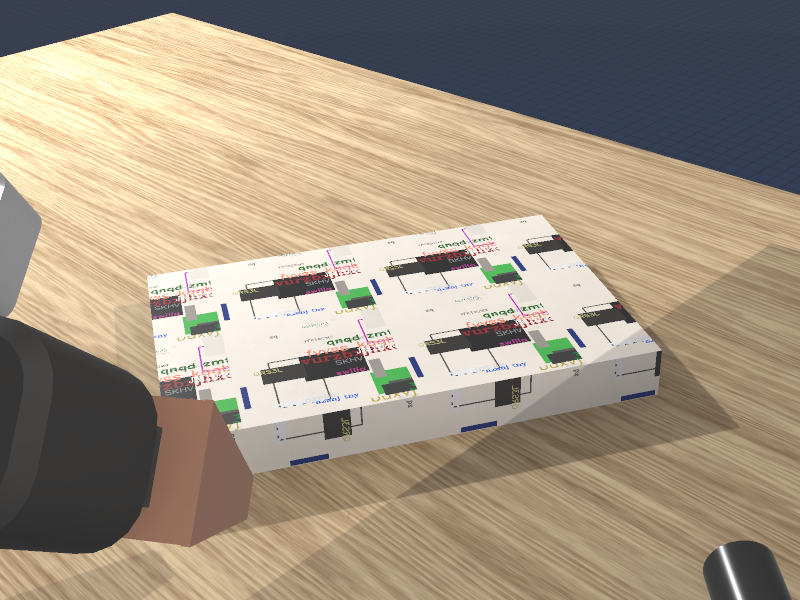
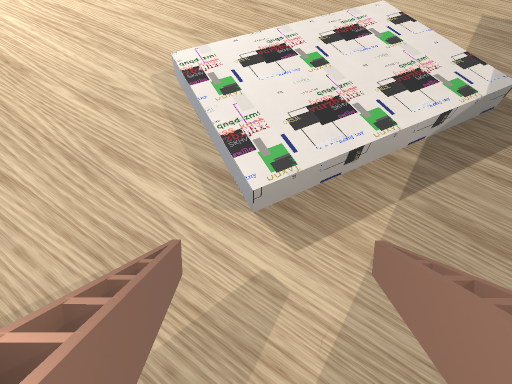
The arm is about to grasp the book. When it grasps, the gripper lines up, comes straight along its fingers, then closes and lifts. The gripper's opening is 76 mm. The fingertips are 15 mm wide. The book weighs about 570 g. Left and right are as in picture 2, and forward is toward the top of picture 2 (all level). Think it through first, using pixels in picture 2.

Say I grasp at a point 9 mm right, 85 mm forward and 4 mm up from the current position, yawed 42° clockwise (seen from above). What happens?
Open fingertips: (237, 78) and (346, 140)
Their height above the table: 43 mm
Way in: clear.
Between the pads: nothing. They close 21 mm to the side of it.
Answer: The fingers miss it, and close on air.
